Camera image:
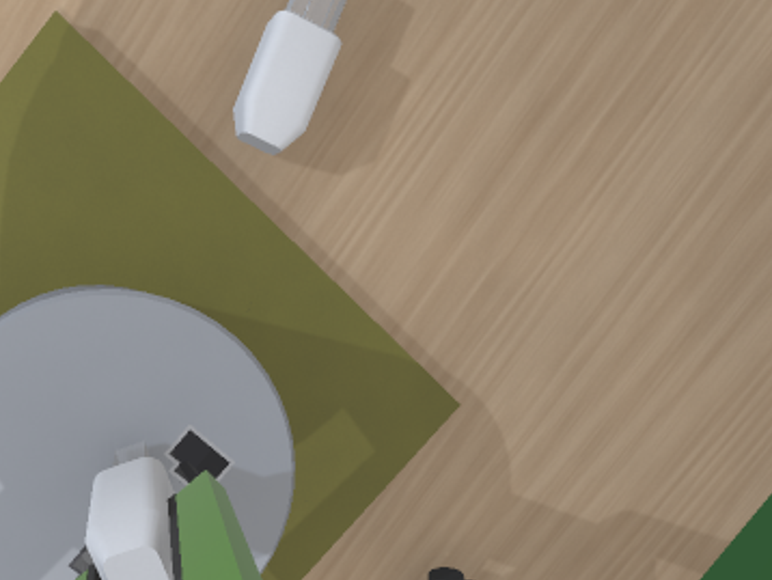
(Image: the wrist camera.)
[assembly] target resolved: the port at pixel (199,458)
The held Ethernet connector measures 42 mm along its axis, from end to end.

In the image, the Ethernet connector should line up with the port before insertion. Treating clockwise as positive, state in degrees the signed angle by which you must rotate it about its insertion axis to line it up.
-29°

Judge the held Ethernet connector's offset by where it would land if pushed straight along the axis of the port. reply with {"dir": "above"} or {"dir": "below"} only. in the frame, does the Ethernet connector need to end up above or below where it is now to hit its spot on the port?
{"dir": "above"}

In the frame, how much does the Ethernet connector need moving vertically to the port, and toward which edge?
2 mm, toward the top edge

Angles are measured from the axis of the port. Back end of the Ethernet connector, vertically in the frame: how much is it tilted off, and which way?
8°, down

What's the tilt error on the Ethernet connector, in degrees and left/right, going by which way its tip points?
7° right

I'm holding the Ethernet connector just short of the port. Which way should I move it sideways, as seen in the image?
Right.

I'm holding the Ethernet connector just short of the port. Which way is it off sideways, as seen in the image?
Left.

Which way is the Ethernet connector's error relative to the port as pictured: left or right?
Left
